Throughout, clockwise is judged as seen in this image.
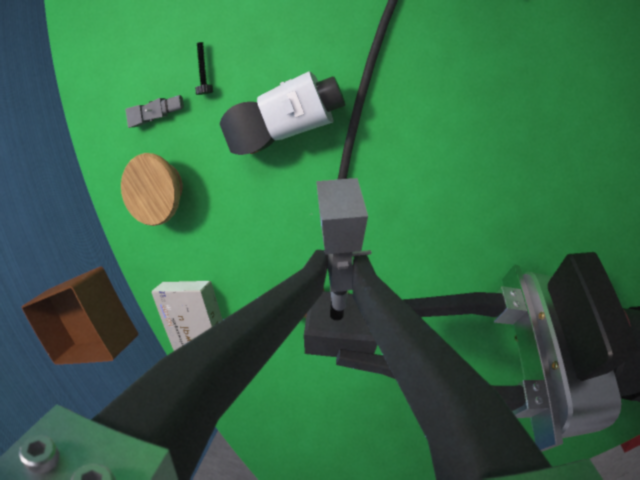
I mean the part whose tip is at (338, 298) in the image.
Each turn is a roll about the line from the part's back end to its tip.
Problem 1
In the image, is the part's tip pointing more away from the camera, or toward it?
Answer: away
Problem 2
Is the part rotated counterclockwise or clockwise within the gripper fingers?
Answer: counterclockwise
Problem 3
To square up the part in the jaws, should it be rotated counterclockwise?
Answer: no
